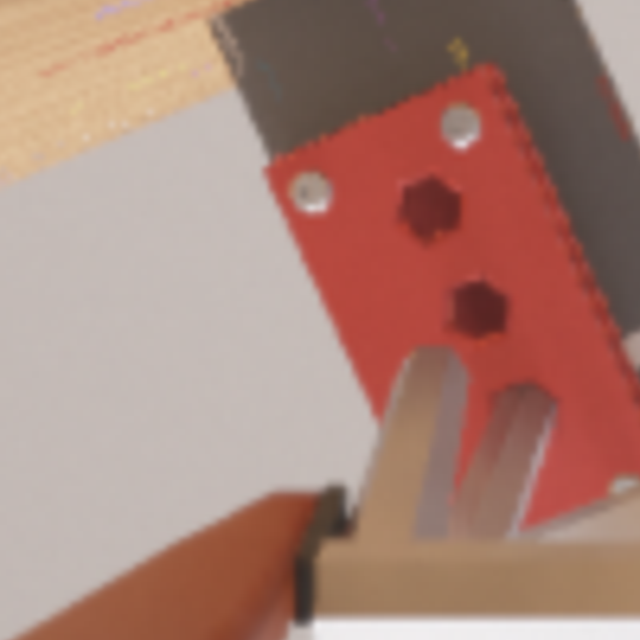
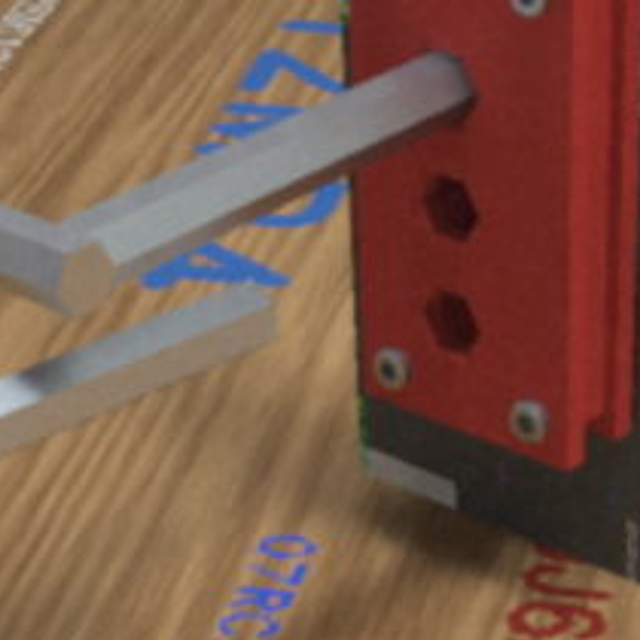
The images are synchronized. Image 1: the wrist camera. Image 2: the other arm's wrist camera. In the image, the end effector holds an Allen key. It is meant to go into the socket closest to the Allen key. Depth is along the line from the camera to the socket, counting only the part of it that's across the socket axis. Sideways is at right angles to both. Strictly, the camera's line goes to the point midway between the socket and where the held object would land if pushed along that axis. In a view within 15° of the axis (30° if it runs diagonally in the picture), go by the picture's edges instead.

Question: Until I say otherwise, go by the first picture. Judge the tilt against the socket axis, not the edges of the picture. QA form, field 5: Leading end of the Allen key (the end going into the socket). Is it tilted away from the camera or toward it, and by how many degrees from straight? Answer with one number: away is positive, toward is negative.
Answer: 6°

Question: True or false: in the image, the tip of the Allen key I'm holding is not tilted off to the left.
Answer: False

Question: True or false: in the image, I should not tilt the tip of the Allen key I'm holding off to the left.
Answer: True
